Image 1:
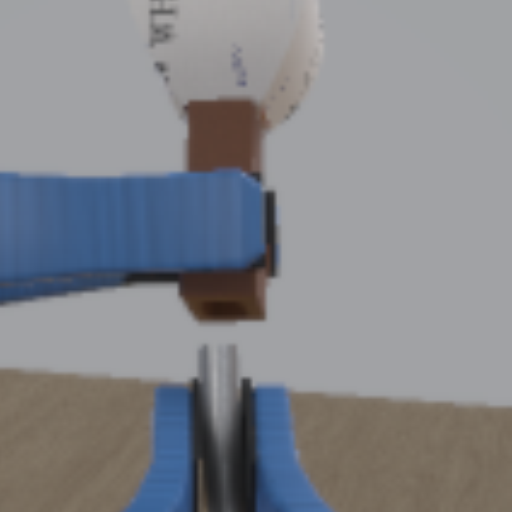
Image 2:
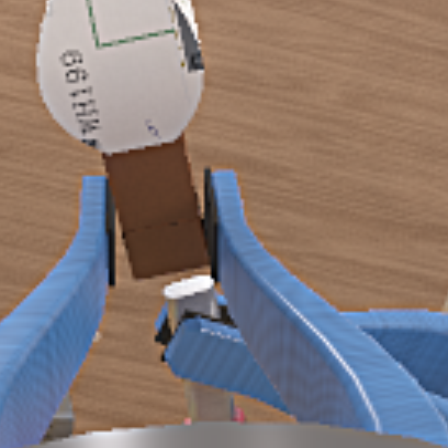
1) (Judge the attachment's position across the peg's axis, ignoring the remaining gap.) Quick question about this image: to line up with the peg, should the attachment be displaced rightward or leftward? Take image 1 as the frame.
It should be displaced leftward.

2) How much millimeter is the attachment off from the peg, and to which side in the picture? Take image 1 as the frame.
1 mm to the right

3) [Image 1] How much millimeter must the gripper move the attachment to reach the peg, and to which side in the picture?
1 mm to the left

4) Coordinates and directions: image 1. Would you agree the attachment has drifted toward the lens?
No

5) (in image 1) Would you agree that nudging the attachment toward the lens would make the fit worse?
No

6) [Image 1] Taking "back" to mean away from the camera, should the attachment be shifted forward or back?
forward

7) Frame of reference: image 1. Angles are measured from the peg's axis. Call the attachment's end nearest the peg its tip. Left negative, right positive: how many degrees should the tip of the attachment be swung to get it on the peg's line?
4°

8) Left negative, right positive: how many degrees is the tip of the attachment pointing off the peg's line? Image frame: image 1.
-4°

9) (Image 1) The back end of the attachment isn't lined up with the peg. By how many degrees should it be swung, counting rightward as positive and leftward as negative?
-4°

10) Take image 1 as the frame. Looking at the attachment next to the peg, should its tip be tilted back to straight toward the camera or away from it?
Its tip should be tilted back away from the camera.

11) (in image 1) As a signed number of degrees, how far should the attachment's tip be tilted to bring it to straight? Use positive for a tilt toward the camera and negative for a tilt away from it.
-2°

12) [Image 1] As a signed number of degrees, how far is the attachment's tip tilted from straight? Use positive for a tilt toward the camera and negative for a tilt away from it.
+2°
